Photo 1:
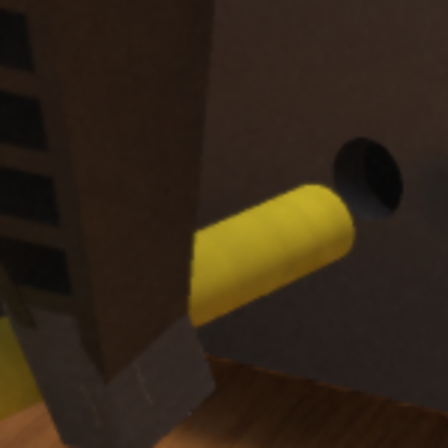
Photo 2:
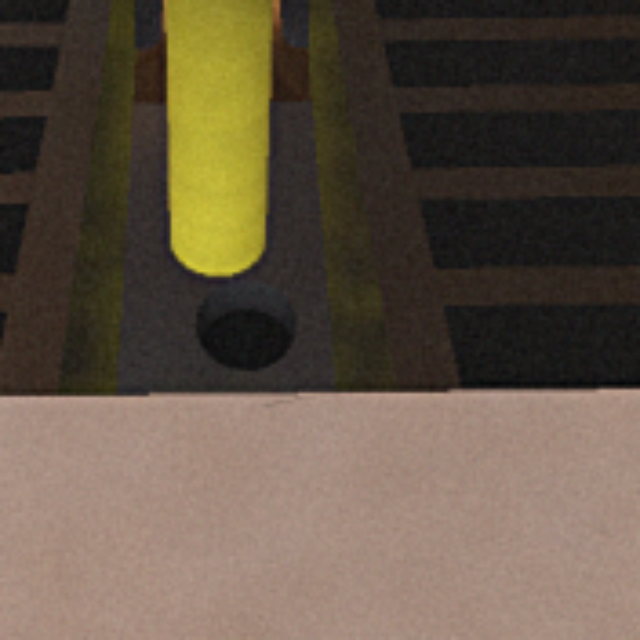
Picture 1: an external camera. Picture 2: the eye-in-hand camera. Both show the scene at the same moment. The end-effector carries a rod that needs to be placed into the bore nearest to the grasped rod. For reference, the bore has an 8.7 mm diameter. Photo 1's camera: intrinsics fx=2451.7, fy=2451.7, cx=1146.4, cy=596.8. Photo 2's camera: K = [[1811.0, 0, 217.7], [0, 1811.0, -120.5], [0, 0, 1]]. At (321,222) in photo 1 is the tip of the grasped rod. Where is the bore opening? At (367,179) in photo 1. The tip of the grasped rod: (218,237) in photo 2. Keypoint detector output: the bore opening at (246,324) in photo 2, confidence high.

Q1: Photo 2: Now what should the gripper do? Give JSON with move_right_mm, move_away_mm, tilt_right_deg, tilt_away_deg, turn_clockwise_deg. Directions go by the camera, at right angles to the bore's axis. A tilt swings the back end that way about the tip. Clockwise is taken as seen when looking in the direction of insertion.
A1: {"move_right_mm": 2.3, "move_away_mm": -2.2, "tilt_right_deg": -1, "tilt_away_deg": -7, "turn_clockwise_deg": 0}
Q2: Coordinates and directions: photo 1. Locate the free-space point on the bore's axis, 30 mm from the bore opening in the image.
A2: (161,233)
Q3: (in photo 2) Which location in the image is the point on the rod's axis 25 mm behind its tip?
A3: (219,15)
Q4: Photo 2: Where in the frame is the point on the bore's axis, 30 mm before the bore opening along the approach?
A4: (247,116)
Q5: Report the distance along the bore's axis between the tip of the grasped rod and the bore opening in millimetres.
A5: 10.3 mm
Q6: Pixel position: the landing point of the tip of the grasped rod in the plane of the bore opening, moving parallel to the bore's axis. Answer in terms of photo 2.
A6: (219,301)
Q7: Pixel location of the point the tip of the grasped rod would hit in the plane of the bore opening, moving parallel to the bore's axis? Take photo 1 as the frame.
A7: (386,204)
